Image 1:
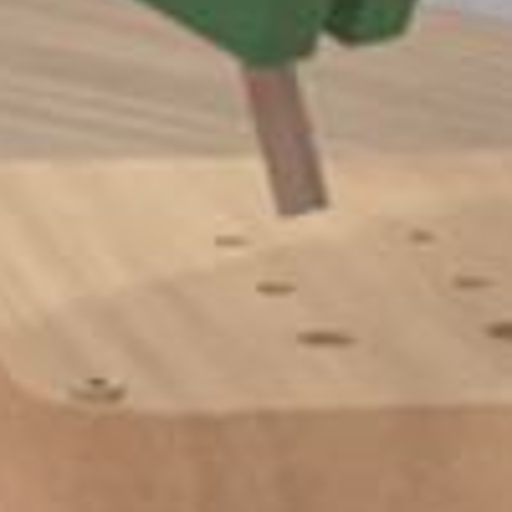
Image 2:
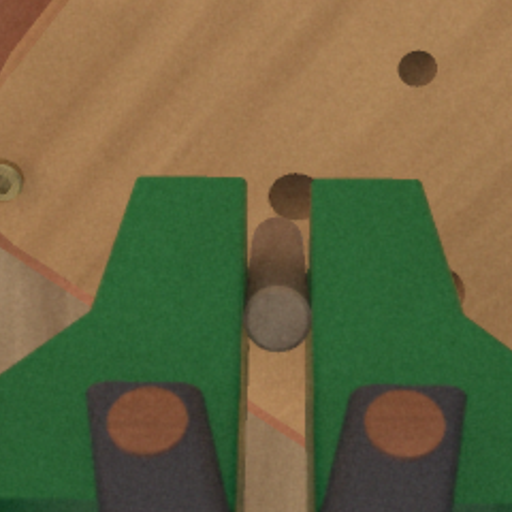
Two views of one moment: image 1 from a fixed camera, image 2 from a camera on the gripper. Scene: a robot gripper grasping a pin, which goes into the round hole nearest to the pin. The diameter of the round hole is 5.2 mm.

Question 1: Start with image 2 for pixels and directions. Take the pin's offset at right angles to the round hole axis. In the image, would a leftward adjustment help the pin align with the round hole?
No

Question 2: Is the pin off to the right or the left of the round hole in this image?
The left

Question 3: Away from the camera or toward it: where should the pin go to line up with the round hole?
Away from it

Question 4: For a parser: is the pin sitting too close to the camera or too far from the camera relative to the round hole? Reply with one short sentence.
It is too close to the camera.

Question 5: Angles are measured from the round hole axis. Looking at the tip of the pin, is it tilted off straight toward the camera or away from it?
Away
